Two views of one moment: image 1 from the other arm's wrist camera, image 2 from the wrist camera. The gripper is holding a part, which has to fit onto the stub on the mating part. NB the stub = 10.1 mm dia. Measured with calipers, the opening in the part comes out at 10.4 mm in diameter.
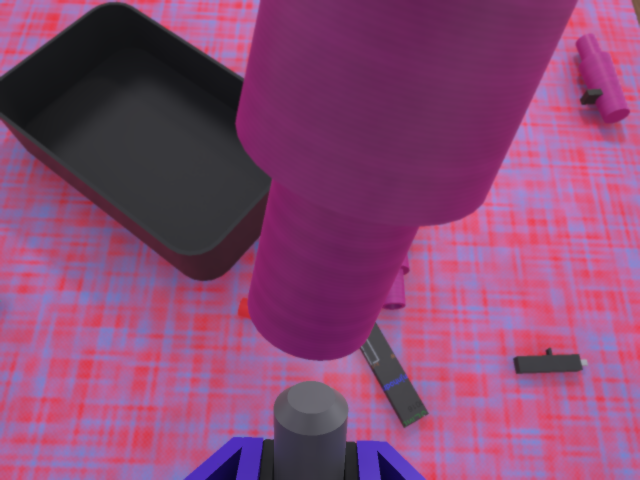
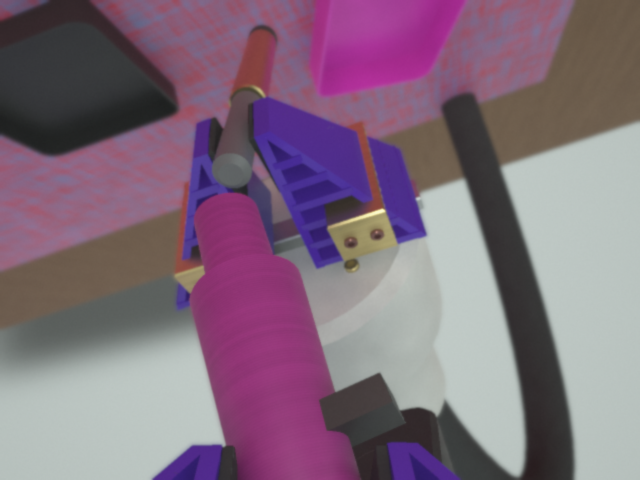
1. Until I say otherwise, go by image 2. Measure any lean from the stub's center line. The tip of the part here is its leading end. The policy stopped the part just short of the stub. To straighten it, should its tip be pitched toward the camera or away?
Its tip should be pitched away from the camera.
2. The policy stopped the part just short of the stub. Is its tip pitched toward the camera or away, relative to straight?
Its tip is pitched toward the camera.
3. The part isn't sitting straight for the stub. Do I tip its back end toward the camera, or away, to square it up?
Toward
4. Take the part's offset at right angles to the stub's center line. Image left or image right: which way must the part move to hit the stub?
Image left
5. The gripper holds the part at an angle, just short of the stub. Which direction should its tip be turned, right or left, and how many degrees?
Right, 19.0 degrees
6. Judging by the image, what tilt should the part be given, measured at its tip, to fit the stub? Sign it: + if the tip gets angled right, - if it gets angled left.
19.0°
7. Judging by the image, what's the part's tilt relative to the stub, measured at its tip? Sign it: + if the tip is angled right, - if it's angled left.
-19.0°
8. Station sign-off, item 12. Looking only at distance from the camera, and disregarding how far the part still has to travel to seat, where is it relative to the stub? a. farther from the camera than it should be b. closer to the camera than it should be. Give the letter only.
a
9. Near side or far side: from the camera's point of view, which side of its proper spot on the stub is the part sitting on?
Far side
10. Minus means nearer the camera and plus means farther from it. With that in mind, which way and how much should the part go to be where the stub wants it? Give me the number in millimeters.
-2.2 mm
